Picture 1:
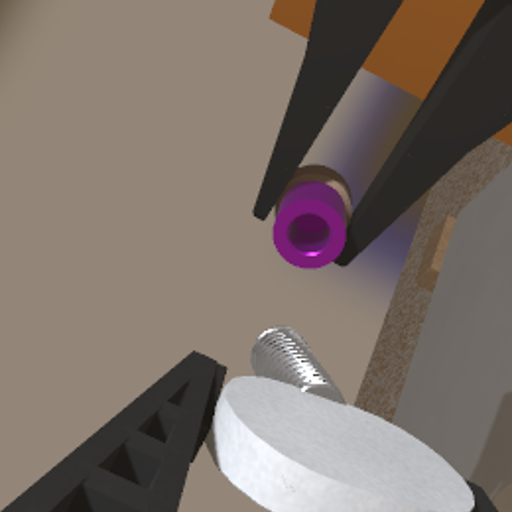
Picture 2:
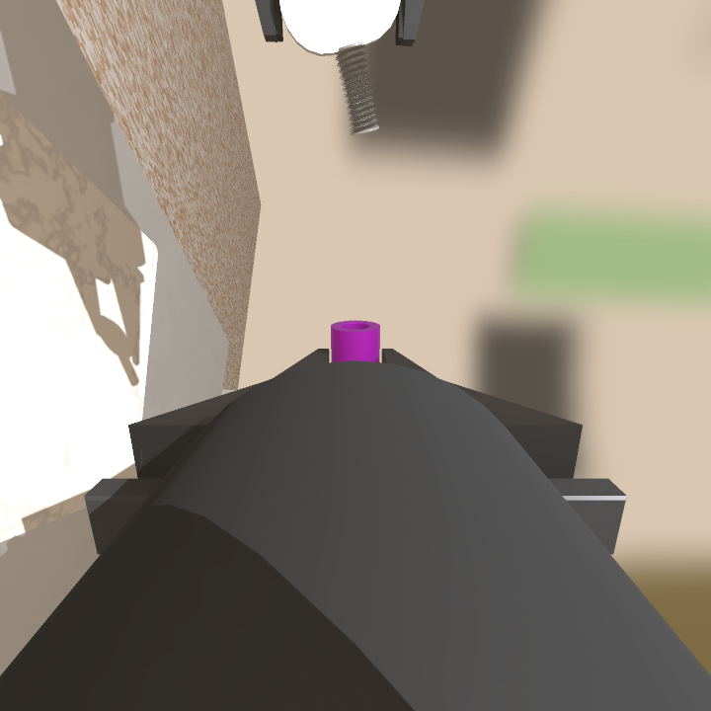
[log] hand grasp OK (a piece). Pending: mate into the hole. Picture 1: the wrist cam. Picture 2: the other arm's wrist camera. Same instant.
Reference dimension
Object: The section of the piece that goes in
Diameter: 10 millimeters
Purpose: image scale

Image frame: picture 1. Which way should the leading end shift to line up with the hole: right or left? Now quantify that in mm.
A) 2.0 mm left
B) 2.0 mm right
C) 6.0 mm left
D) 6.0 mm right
B

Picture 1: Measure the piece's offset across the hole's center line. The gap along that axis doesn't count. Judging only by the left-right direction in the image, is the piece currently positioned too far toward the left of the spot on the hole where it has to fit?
Yes

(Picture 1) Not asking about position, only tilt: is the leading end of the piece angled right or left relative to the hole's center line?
Left

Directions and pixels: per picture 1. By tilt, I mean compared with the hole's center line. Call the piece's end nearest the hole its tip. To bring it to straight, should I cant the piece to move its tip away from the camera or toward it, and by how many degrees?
Tip toward the camera, 10°

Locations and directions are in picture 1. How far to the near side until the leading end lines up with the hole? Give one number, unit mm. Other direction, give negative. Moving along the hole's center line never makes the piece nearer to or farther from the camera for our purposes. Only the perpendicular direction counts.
-3.5

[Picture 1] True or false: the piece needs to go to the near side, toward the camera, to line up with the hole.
False
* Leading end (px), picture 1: (278, 353)
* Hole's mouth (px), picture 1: (309, 234)
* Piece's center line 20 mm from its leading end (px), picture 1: (309, 408)
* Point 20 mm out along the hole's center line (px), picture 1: (304, 265)
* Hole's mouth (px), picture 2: (355, 325)
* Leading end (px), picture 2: (365, 132)
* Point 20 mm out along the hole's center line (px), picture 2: (355, 273)
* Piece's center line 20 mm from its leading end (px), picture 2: (351, 58)
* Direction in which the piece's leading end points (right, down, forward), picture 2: [0.22, 0.82, 0.53]
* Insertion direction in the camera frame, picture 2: [0.00, 0.95, 0.30]
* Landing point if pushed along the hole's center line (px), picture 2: (363, 327)
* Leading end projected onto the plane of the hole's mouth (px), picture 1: (303, 220)
